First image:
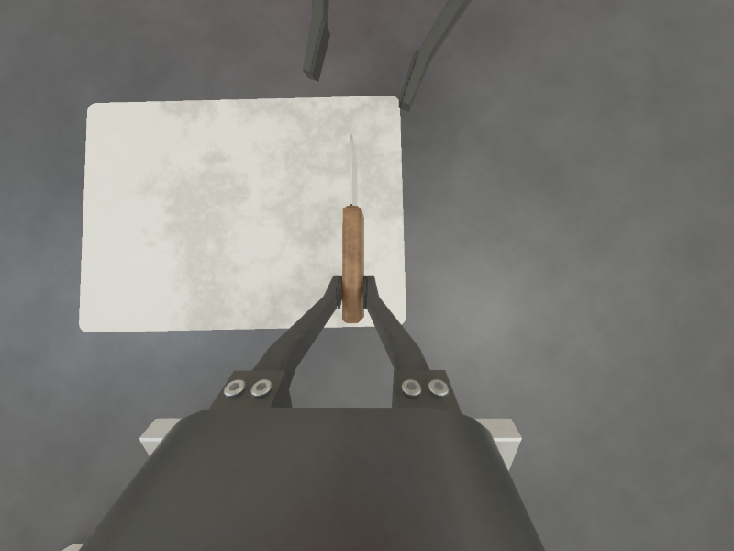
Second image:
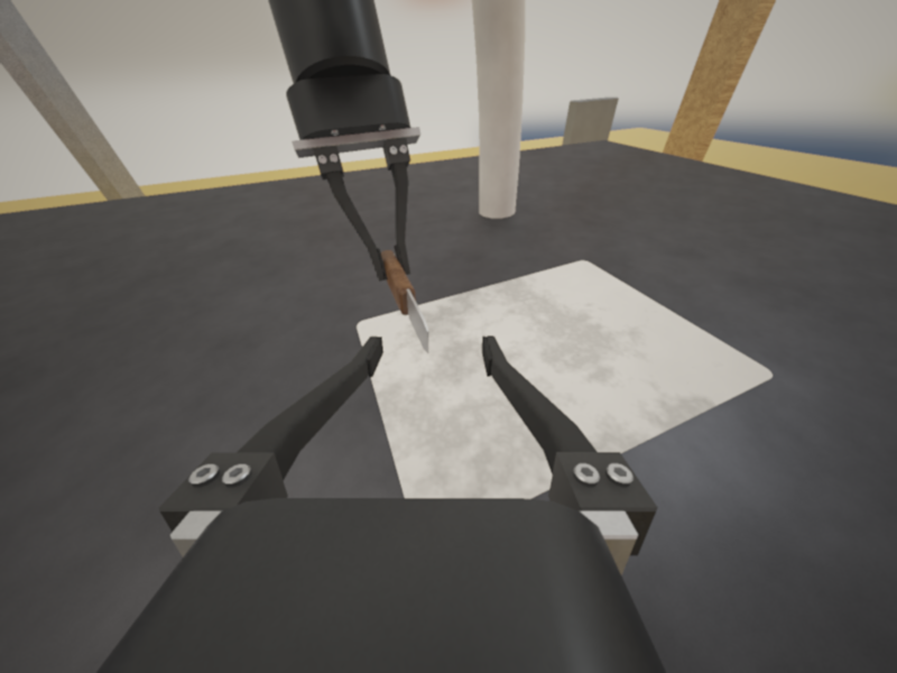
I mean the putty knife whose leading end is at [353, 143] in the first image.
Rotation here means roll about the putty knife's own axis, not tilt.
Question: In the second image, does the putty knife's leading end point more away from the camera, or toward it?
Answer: Toward
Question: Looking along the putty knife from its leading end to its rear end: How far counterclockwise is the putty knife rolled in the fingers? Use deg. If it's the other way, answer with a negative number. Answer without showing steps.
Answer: -5
